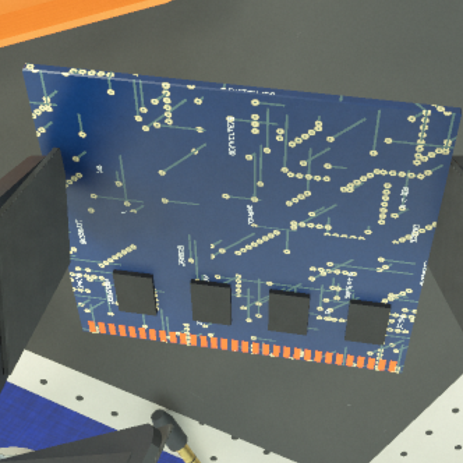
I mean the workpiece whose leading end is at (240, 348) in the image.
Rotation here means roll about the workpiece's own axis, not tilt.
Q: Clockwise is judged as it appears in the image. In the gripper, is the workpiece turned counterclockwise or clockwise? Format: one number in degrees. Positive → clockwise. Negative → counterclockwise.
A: 8.9

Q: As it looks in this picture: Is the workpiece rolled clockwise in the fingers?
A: yes

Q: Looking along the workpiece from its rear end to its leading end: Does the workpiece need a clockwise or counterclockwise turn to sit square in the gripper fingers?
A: counterclockwise
